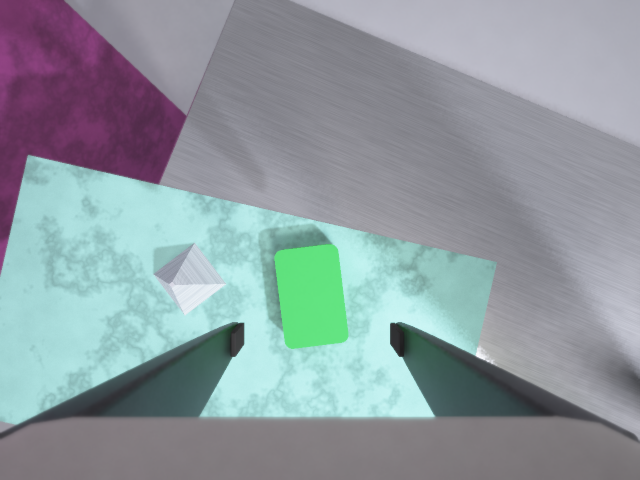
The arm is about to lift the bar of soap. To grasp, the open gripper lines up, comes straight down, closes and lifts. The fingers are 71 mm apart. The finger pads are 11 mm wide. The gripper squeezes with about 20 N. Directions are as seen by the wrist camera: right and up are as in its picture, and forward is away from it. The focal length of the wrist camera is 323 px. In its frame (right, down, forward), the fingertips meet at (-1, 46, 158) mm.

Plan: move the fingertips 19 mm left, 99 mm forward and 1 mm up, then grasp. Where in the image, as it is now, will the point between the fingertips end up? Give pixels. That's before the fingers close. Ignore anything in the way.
(294, 296)

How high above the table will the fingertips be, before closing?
15 mm

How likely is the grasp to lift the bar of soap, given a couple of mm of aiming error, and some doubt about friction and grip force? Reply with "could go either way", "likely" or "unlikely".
unlikely

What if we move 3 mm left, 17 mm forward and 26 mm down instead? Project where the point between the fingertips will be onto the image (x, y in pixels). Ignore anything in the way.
(312, 372)

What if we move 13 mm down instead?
(317, 359)
